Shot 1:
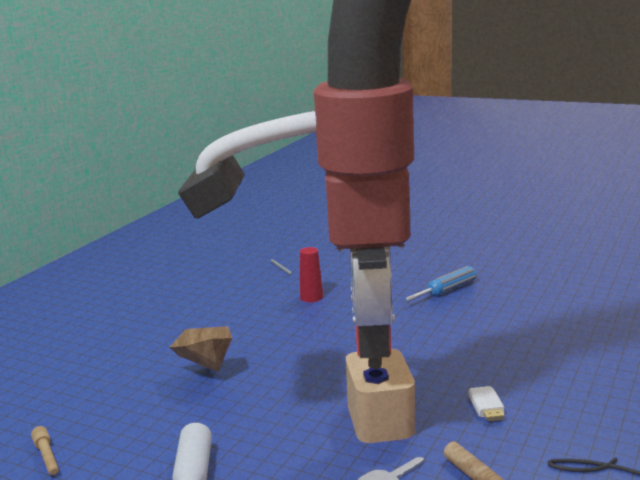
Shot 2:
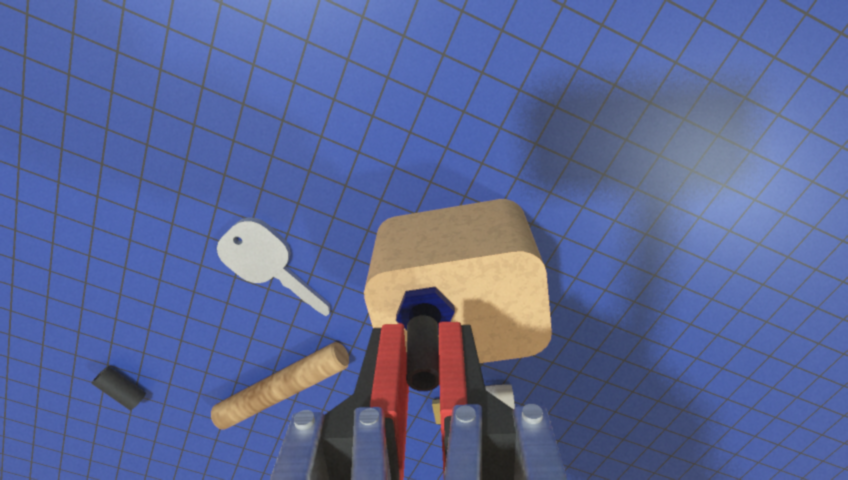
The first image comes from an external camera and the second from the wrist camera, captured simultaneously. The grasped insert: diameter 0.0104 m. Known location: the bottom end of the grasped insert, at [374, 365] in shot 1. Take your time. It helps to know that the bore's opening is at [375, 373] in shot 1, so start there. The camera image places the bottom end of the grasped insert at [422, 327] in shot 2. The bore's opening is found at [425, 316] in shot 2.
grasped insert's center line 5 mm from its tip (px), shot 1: [375, 359]
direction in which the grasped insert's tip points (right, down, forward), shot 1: [-0.04, 0.95, 0.32]
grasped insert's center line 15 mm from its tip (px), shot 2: [423, 360]
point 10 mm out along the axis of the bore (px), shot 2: [424, 334]
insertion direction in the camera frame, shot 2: [0.02, -0.47, 0.88]
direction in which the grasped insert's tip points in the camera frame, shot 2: [-0.02, -0.54, 0.84]
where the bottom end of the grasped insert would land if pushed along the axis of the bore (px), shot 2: [422, 315]
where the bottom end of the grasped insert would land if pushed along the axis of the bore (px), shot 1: [375, 373]

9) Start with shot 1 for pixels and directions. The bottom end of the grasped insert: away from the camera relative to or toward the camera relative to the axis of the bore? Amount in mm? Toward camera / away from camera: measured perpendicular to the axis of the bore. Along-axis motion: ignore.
1 mm toward

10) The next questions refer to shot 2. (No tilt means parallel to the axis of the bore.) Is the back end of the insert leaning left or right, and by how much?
Right, 2°

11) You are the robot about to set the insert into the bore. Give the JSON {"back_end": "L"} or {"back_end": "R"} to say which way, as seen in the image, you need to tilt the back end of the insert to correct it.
{"back_end": "L"}
